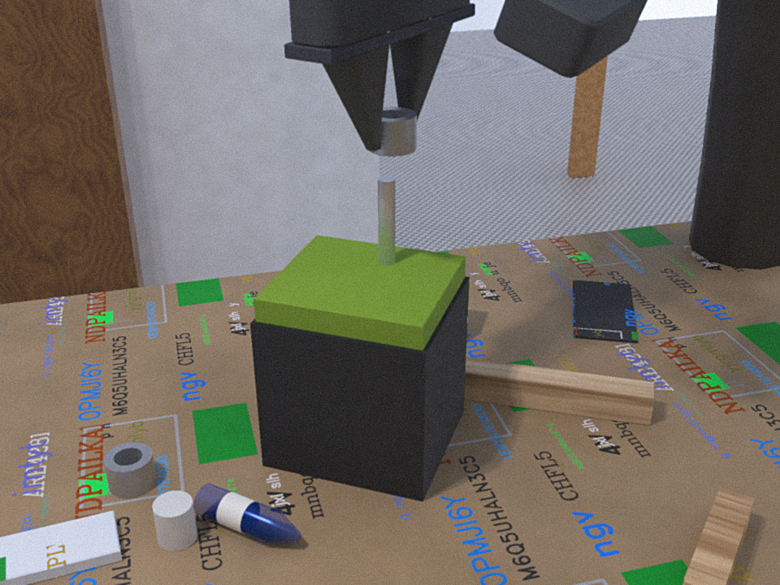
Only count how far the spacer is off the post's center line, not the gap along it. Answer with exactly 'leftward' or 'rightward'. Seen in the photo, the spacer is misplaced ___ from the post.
rightward
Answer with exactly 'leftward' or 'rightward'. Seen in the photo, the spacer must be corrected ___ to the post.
leftward
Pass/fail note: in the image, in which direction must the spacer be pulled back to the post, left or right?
Left
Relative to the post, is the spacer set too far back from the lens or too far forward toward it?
Too far back from the lens, 3.9 mm.
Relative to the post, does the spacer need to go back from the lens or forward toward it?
Forward toward the lens, 3.9 mm.
